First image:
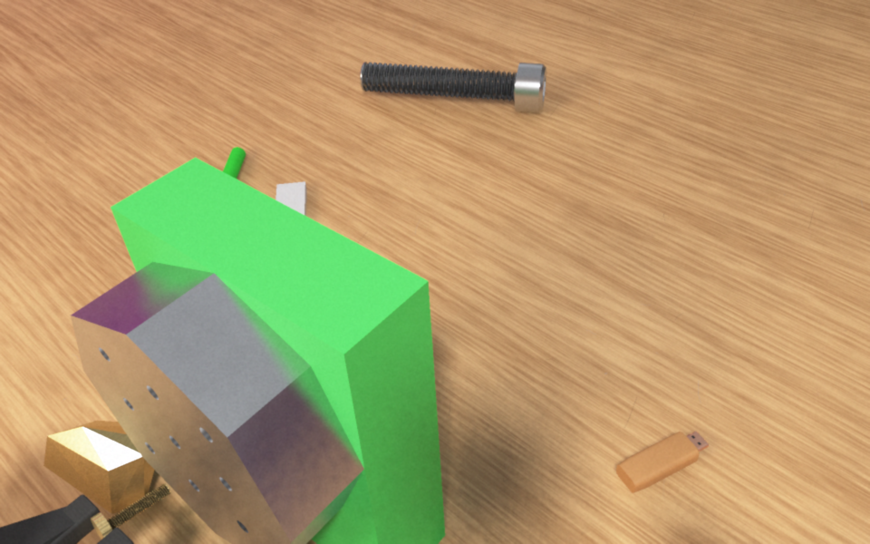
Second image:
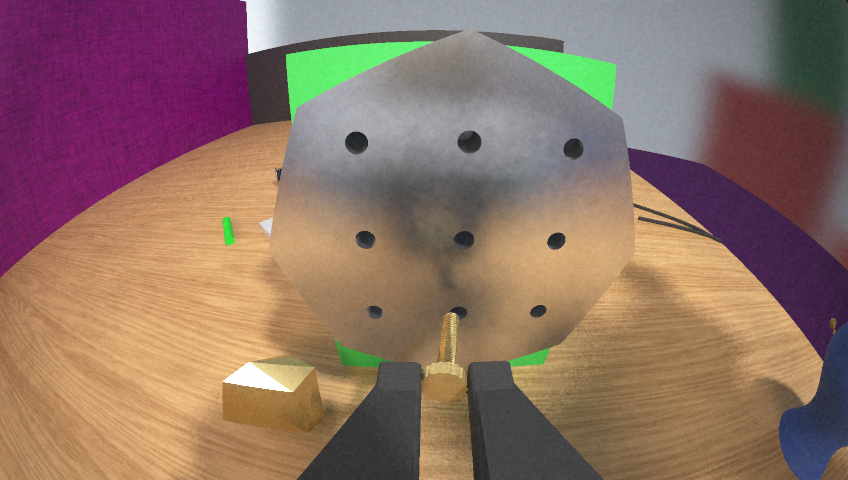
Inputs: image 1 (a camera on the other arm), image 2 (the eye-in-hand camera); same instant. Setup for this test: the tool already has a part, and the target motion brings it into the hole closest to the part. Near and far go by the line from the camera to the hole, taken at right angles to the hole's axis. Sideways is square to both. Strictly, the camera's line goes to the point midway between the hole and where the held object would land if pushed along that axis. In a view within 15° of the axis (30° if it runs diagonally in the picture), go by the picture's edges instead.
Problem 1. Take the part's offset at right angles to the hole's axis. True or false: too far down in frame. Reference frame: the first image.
False
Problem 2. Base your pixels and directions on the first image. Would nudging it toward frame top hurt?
Yes
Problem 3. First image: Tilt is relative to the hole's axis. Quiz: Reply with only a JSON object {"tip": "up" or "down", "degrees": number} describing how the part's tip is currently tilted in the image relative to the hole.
{"tip": "down", "degrees": 8}
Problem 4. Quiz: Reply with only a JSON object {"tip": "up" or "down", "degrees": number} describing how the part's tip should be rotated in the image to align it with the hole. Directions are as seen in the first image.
{"tip": "up", "degrees": 8}
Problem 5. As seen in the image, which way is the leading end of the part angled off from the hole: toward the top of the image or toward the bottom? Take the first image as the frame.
bottom
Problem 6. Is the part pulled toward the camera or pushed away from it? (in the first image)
pulled
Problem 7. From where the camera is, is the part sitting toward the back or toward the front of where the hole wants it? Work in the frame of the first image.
front
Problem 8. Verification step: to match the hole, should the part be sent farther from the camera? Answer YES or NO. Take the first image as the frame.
YES
